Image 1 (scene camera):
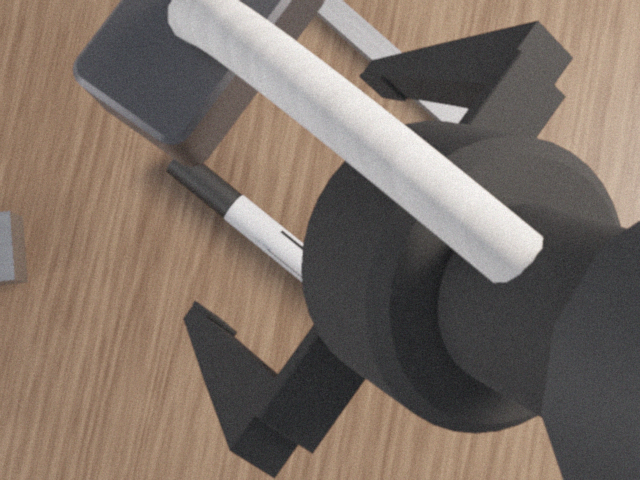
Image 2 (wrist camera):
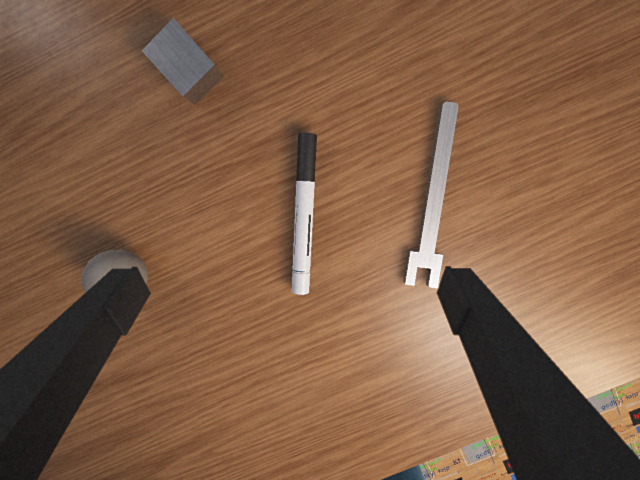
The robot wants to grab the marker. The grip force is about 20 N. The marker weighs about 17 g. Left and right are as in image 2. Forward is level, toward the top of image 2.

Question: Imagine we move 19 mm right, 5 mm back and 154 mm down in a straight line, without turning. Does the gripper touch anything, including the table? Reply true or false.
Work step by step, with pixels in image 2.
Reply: Path of the gripper's tip: (292, 279) to (332, 236)
Height above the table: 181 mm to 27 mm
Nothing is in the way.
Answer: false
